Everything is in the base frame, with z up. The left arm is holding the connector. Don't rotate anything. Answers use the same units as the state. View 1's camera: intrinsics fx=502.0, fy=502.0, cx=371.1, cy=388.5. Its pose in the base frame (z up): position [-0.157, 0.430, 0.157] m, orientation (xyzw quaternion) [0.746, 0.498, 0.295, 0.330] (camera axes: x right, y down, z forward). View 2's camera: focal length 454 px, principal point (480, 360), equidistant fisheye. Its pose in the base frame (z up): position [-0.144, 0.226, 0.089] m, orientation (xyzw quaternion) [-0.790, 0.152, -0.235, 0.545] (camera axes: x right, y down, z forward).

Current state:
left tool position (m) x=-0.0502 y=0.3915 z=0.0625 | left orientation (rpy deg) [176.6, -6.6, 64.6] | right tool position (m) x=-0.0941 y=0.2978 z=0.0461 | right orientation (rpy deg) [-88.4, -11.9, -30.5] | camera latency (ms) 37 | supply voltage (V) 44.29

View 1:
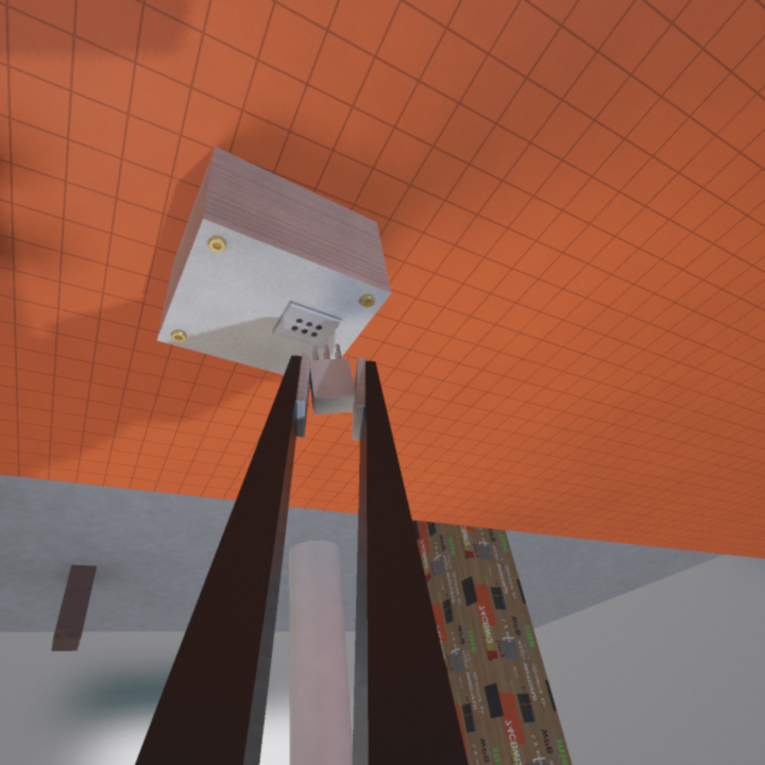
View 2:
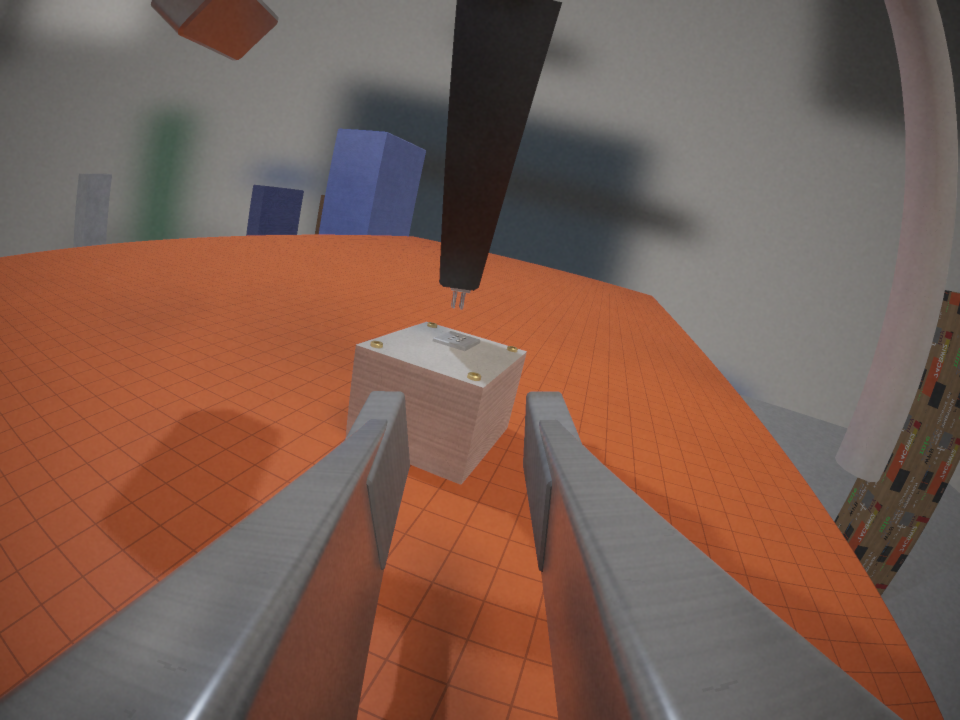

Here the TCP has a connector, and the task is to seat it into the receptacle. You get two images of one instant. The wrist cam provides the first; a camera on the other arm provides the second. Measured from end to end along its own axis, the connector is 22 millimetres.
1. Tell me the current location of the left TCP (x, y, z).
x=-0.0502 y=0.3915 z=0.0625
